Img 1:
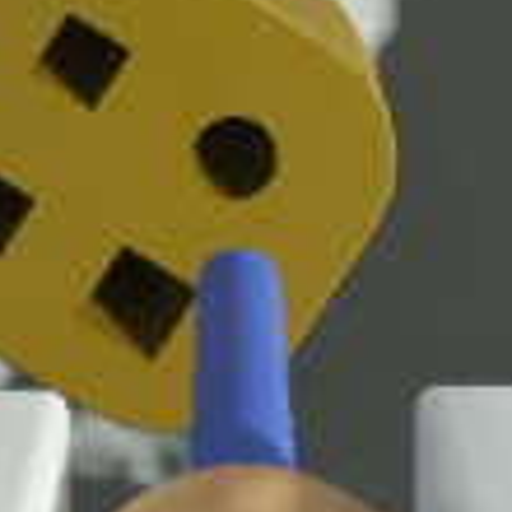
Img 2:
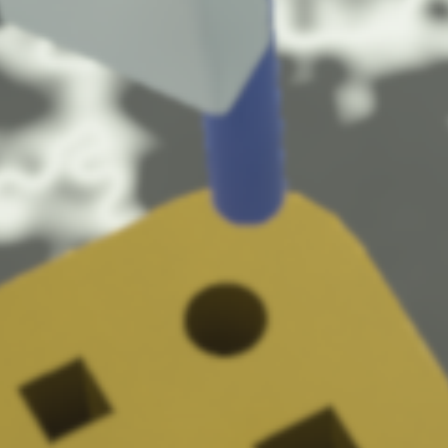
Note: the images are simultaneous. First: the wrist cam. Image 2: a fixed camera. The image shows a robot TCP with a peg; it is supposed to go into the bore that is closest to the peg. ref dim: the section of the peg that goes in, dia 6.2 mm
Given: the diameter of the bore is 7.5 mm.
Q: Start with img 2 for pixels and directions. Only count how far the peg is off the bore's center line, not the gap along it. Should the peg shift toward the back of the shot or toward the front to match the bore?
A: Toward the back
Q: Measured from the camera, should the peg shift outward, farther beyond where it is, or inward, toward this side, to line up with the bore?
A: Outward
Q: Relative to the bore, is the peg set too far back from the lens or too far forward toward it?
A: Too far forward toward the lens, 2 mm.
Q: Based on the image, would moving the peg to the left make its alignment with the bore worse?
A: No
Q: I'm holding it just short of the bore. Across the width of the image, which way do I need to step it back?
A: To the left.
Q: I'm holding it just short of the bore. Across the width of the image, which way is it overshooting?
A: To the right.
